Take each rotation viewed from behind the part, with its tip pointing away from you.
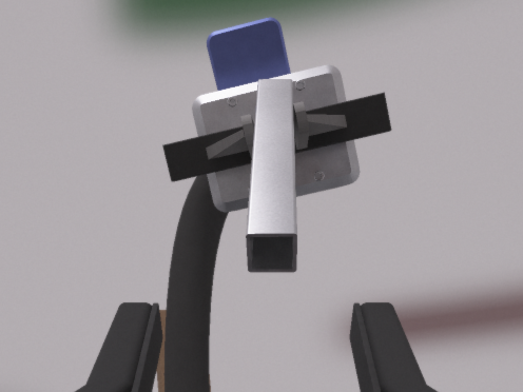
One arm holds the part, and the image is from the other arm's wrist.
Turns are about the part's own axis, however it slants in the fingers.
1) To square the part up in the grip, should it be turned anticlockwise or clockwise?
Clockwise
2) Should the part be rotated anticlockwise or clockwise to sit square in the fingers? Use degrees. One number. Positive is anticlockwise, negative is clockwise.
-10
